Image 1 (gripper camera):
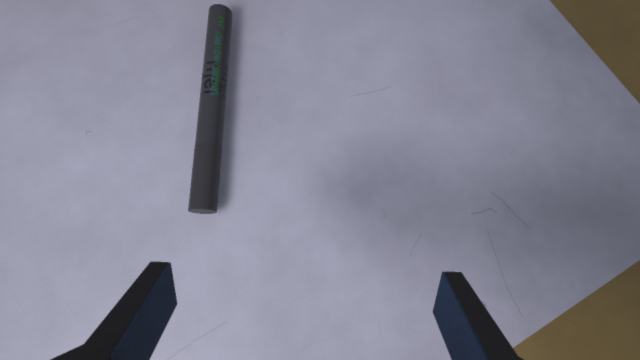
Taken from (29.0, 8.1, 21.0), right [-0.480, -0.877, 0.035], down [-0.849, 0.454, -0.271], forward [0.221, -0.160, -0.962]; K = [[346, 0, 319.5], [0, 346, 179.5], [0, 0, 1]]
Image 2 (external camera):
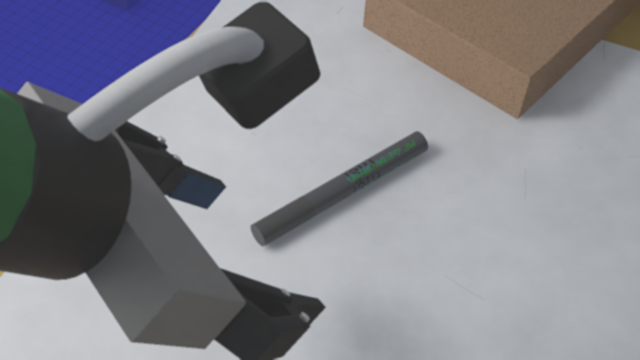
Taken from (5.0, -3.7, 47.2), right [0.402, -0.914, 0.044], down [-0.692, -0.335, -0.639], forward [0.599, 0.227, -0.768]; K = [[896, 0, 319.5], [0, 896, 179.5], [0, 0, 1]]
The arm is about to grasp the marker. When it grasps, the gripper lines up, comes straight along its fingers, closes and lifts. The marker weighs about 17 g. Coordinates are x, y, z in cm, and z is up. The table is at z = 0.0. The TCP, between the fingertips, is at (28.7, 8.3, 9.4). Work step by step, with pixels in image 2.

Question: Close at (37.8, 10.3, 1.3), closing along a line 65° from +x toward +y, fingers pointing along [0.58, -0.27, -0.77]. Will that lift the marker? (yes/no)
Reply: Open fingertips: (254, 170) and (338, 249)
Their height above the table: 1.3 cm
Way in: clear.
The fingers overlap it by 1.1 cm from their tips.
Width at the pads: 1.5 cm
Once gripped, the pads press on it about 5° from head-on.
Weight: about 17 g
Center of mass: (342, 186)
The pads can hold that.
Answer: yes
